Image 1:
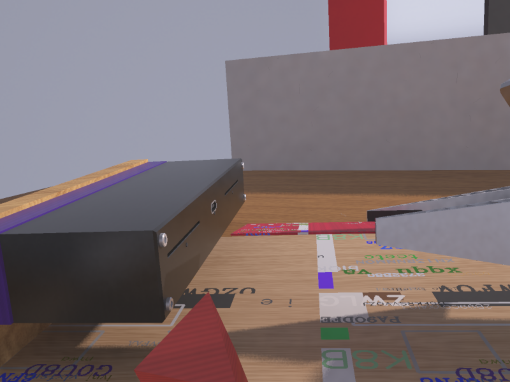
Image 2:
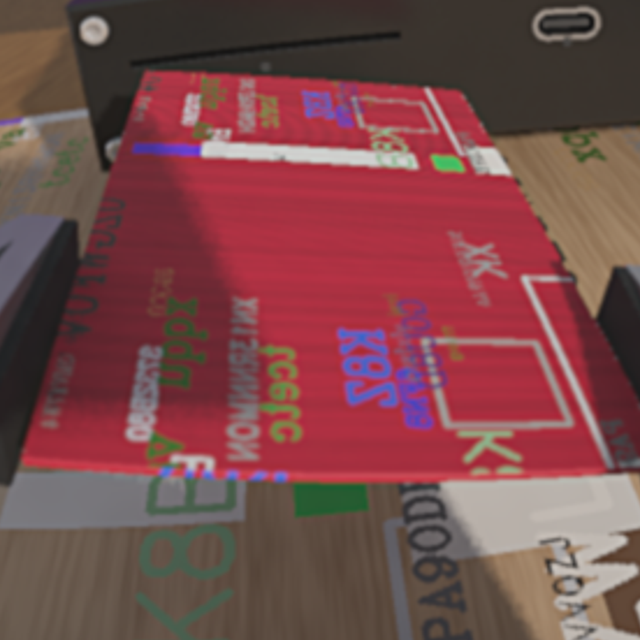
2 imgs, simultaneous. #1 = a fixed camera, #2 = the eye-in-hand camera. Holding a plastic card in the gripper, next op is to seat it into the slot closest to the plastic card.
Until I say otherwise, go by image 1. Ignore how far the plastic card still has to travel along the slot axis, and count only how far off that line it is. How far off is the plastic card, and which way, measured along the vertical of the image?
3.0 mm toward the top
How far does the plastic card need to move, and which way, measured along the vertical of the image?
3.0 mm toward the bottom
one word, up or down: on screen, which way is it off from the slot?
up
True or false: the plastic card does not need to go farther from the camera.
True
